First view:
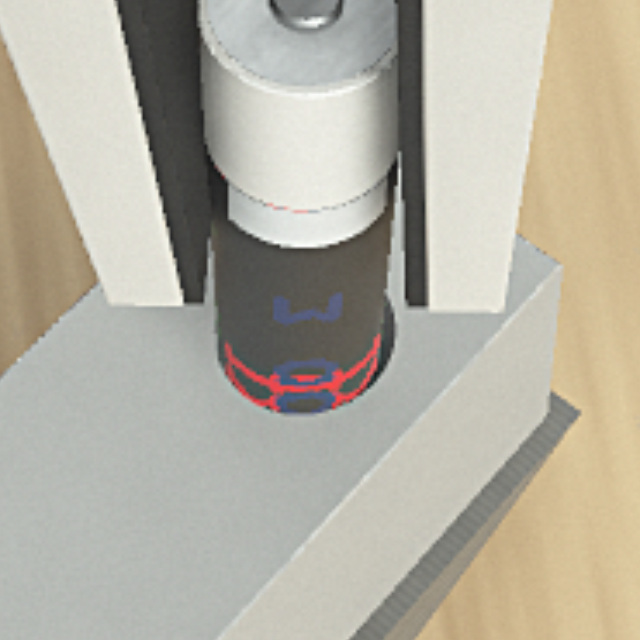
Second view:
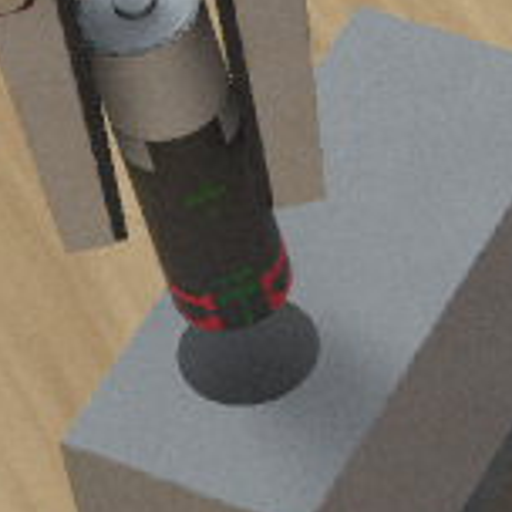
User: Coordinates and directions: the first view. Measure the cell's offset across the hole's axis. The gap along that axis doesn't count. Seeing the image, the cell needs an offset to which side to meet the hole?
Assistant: The right
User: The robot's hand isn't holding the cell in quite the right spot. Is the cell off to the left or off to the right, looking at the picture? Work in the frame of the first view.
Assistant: It's off to the left.
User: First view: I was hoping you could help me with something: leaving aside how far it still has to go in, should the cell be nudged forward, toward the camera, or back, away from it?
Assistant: back
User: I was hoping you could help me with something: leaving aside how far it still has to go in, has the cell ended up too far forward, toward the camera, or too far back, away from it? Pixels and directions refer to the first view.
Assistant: forward
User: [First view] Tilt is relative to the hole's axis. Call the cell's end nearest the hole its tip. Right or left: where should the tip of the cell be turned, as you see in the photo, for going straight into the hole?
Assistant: right
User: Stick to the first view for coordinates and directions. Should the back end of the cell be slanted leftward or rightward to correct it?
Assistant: It should be slanted leftward.
